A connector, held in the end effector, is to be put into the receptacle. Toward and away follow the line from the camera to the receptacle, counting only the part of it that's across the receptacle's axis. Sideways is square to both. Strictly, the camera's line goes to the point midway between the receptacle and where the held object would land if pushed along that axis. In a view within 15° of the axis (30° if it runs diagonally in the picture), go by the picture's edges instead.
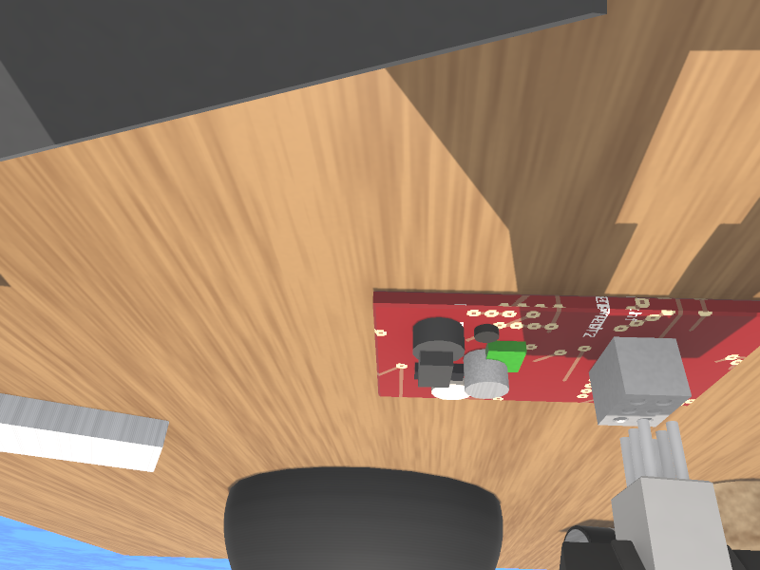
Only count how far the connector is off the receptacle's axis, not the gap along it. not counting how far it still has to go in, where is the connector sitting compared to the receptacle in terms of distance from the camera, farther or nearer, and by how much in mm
nearer, 3.2 mm

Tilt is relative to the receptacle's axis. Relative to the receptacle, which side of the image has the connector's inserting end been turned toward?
Right

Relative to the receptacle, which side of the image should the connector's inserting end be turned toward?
Left
